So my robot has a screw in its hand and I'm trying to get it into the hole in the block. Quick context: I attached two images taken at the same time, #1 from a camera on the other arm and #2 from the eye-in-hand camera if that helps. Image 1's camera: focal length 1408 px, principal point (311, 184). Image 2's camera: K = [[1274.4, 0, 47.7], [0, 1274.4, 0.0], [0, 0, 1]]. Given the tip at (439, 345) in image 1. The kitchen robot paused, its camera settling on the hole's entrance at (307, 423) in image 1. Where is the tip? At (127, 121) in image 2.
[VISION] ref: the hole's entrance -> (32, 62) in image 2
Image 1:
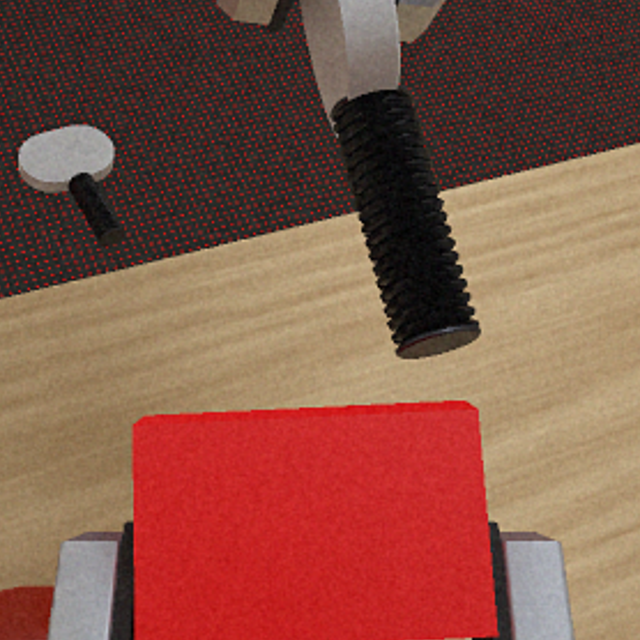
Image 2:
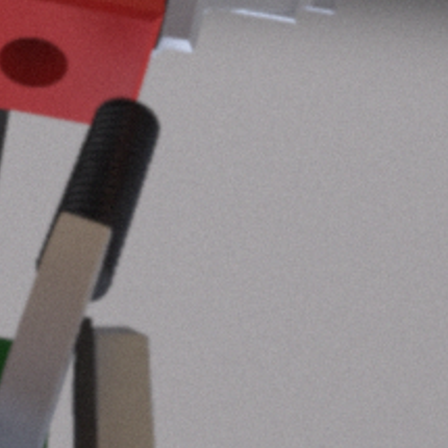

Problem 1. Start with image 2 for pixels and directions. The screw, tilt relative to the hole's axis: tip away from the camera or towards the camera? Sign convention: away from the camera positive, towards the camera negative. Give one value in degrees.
+4

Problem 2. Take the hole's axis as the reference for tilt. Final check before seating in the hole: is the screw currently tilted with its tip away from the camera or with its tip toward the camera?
It is tilted with its tip 4° away from the camera.

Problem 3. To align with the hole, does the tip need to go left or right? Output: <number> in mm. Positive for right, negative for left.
-11.7

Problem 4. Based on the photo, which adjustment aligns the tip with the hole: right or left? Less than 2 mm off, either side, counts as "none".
left

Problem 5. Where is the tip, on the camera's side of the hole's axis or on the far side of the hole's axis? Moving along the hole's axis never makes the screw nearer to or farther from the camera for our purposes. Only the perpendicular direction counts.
far side

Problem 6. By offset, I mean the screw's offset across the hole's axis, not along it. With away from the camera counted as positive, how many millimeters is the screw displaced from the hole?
1.3 mm

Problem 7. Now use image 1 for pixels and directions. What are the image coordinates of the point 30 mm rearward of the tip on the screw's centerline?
(353, 43)

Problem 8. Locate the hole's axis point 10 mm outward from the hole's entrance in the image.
(301, 308)

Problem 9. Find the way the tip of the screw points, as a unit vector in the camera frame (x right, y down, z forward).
[0.24, 0.91, -0.34]

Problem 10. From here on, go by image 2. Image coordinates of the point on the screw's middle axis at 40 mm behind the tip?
(23, 413)

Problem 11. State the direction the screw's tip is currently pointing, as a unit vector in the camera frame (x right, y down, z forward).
[0.28, -0.58, 0.76]

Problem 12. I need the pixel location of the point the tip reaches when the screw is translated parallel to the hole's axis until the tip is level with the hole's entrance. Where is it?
(131, 83)

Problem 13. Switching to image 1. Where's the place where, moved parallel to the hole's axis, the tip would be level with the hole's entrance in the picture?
(445, 415)
